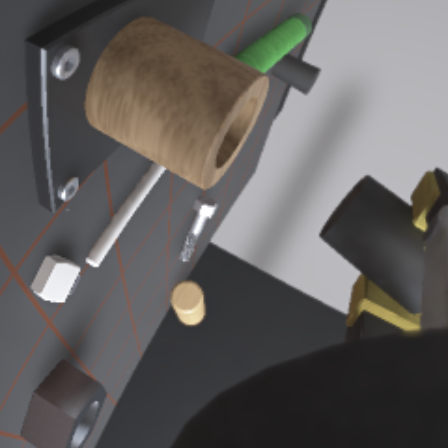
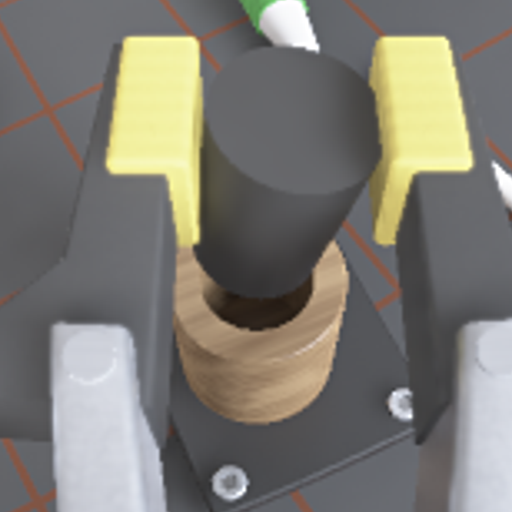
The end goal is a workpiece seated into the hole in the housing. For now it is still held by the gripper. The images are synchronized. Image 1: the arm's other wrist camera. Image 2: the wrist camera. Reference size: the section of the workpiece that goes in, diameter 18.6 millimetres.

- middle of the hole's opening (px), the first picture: (236, 132)
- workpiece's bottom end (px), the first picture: (343, 205)
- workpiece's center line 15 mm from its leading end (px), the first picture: (396, 247)
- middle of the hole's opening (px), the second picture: (256, 277)
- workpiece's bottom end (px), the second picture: (255, 239)
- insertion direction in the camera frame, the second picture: [0.00, 0.66, 0.75]
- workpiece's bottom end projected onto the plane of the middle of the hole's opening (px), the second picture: (255, 329)
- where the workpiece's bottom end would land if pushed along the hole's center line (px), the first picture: (223, 139)

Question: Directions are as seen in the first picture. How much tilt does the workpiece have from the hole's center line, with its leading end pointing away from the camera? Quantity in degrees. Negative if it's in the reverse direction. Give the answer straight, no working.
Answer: -3

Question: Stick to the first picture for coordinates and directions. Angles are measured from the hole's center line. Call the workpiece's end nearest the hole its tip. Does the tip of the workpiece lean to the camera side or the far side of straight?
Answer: It leans to the camera side, by 3°.

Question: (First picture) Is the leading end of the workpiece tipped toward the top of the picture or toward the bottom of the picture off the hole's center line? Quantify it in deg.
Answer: 9° up

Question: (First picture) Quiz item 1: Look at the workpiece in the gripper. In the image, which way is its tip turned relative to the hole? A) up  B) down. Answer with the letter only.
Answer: A

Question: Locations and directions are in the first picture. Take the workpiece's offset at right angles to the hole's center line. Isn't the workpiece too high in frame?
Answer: No

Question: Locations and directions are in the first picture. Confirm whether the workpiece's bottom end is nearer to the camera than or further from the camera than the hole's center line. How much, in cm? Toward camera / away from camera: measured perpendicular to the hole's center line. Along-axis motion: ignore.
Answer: 0.9 cm nearer

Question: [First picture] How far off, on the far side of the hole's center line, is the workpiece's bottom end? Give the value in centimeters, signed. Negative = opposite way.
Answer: -0.9
